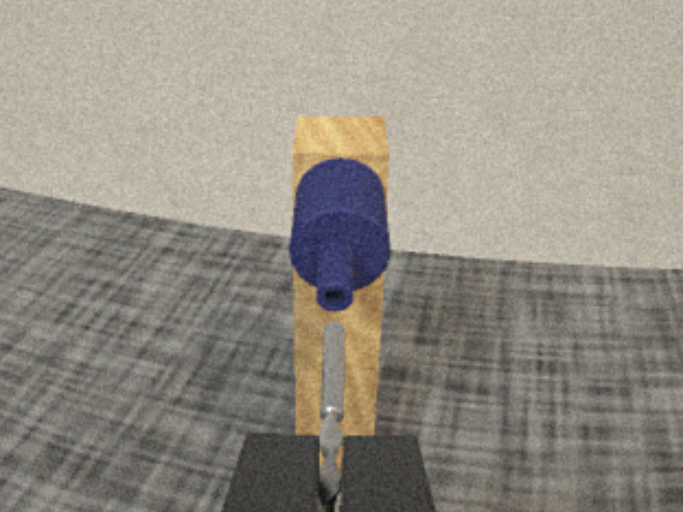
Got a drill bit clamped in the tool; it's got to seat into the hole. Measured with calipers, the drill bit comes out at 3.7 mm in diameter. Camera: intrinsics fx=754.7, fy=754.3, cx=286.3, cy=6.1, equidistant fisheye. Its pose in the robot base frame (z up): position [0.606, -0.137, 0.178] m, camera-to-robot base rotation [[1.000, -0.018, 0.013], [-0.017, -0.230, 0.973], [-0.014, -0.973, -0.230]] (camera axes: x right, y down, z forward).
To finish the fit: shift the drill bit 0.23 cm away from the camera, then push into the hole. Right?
No. That move goes the wrong way. Move the drill bit 0.23 cm toward the camera. Then slide it straight in.
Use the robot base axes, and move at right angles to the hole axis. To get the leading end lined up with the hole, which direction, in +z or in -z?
+z
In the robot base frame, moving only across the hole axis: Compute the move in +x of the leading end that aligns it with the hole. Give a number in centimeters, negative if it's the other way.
0.00
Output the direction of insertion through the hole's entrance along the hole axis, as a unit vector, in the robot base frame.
[0.08, 1.00, 0.00]
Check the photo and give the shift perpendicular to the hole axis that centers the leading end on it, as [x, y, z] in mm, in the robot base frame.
[0.0, 0.0, 2.3]
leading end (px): [334, 328]
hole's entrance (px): [334, 298]
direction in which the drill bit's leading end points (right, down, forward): [0.07, -0.23, 0.97]
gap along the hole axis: 0.63 cm
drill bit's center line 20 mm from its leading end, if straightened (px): [332, 402]
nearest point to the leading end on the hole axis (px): [334, 318]
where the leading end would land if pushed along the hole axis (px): [334, 308]
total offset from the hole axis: 0.23 cm
